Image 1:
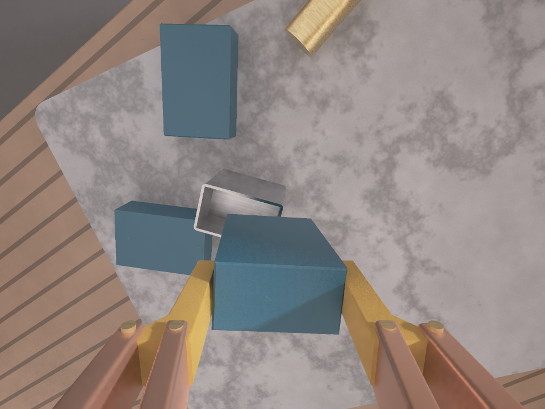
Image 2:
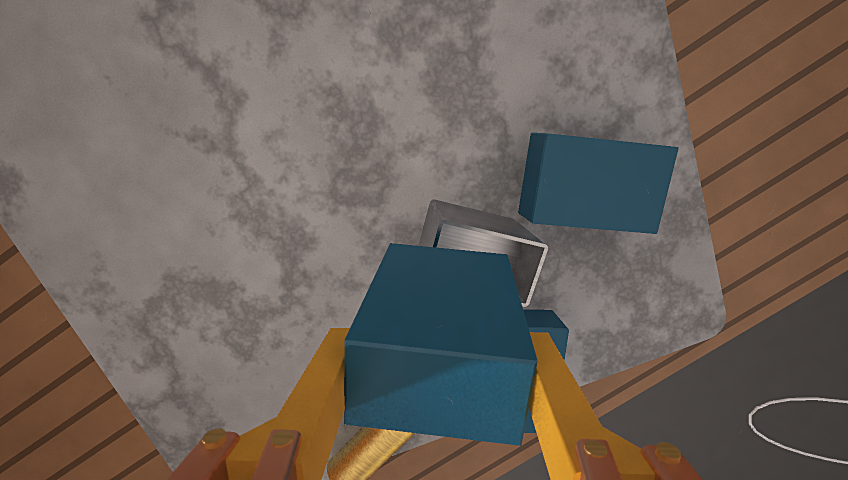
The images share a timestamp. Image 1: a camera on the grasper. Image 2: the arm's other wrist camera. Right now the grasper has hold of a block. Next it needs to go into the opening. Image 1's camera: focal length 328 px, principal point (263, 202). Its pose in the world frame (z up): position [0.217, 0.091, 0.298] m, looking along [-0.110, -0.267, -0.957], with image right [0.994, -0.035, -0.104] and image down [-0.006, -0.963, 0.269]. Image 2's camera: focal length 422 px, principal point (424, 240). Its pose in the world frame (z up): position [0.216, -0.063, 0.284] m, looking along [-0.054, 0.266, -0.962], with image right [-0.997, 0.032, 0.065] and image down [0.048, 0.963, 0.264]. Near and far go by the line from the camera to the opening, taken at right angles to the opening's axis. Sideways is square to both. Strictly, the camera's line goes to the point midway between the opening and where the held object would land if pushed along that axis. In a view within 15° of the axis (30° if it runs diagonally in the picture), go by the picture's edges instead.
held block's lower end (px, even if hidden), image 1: (267, 238)
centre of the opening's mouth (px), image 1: (237, 217)
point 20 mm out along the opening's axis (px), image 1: (232, 226)
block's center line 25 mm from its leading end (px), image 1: (270, 251)
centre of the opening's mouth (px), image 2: (485, 264)
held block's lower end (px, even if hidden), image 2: (445, 277)
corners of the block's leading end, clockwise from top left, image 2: (392, 244), (505, 255), (497, 310), (389, 299)
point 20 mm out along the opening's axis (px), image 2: (493, 277)
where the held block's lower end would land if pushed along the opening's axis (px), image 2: (439, 259)
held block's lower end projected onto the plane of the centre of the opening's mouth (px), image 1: (271, 223)

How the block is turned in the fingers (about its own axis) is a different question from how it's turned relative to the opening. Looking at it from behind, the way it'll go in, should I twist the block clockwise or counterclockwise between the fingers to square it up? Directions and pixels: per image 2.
counterclockwise

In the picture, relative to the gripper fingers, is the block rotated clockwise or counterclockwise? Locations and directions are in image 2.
It's rotated clockwise.

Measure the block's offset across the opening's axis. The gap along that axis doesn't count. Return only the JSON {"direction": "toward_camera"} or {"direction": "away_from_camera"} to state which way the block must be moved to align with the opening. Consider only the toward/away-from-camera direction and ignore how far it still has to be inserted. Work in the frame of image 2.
{"direction": "away_from_camera"}

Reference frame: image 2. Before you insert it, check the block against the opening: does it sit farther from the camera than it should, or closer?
Closer

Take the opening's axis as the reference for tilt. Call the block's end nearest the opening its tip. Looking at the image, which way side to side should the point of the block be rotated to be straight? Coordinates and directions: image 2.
Left

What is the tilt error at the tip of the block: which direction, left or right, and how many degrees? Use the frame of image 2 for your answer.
Right, 9°

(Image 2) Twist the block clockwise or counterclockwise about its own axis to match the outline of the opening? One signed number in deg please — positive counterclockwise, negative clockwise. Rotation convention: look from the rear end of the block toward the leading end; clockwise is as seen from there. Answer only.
-10

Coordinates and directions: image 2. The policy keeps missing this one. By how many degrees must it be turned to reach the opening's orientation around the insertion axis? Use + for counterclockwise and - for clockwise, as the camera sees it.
-10°

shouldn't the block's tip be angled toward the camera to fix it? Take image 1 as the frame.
yes

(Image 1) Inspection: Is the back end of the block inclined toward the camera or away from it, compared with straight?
The back end is inclined 7° toward the camera.

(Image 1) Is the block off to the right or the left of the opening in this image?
The right
